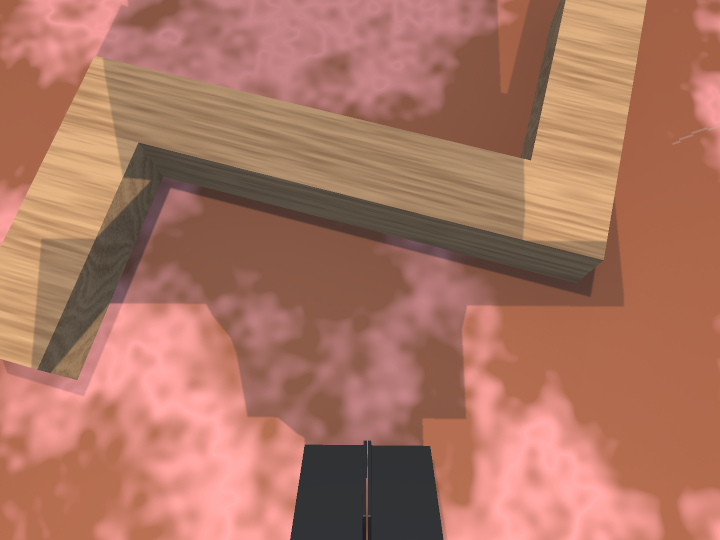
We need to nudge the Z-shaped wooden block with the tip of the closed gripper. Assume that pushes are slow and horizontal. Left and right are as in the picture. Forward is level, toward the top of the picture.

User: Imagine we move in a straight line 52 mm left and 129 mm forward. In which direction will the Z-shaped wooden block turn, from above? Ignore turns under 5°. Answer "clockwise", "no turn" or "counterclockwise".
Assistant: clockwise

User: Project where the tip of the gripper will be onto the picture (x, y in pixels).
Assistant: (192, 11)

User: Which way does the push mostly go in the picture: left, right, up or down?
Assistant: up

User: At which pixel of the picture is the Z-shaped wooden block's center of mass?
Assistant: (334, 169)

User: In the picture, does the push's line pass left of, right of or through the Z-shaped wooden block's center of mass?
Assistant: Left of it
